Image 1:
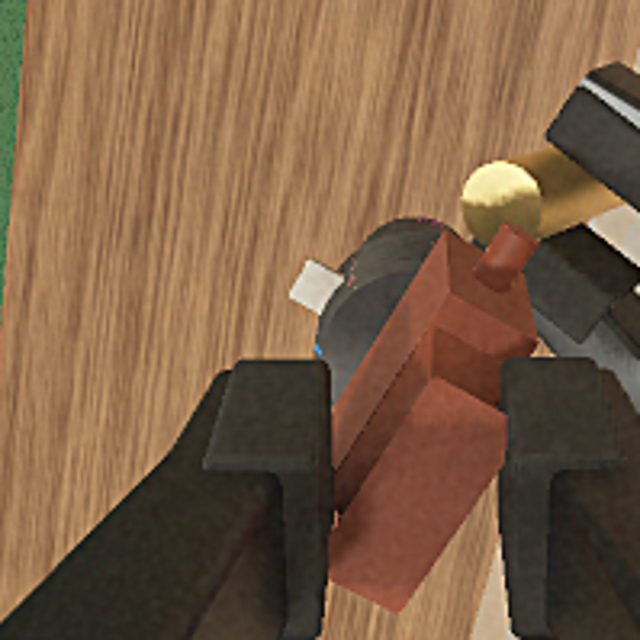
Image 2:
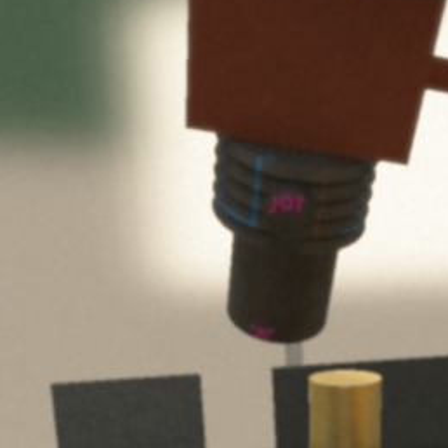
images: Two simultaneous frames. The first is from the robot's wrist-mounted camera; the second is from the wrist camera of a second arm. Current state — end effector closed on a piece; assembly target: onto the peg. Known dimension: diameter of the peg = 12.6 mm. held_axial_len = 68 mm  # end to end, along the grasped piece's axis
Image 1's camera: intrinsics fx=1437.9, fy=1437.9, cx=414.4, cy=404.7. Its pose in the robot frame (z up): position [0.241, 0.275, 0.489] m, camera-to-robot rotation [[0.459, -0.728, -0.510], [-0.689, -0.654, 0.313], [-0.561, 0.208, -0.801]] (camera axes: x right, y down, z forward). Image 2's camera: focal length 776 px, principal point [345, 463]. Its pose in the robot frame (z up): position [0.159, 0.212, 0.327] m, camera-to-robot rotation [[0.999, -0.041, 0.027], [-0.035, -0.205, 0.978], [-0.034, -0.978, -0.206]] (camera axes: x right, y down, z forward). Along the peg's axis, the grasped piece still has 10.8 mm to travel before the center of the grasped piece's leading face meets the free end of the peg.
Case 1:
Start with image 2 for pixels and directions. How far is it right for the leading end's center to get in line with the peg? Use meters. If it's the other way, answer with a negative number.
0.012
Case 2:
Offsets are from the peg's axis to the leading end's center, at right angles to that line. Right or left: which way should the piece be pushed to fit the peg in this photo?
It should be pushed to the right.
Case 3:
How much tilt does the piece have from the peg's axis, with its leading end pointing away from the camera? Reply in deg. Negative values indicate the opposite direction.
27.3
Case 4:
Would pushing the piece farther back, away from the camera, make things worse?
Yes
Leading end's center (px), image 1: [414, 275]
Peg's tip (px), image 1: [501, 207]
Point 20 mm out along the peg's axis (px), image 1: [437, 229]
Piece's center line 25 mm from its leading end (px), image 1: [415, 340]
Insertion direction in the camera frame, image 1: [0.47, -0.26, 0.85]
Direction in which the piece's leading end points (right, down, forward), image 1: [0.00, -0.40, 0.92]
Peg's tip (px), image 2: [345, 377]
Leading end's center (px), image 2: [276, 314]
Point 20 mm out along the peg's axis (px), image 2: [344, 259]
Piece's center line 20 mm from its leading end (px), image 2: [290, 207]
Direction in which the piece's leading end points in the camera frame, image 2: [-0.17, 0.69, 0.70]
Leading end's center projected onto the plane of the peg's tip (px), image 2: [278, 375]
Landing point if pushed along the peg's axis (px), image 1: [449, 262]
